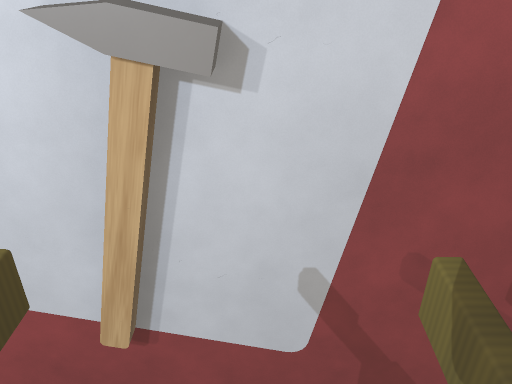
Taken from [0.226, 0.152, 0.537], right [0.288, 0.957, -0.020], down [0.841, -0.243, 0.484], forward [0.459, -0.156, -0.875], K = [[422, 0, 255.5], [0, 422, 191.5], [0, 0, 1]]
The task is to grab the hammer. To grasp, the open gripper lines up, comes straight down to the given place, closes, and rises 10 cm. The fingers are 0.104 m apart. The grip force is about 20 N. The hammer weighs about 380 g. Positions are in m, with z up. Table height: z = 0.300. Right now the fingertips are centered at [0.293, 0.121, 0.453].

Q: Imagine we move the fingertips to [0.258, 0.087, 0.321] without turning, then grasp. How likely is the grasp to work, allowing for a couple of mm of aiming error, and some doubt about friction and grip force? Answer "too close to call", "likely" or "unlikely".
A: unlikely

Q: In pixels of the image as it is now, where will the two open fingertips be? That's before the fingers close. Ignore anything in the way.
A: [57, 67] and [262, 69]

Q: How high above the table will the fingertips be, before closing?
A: 0.021 m
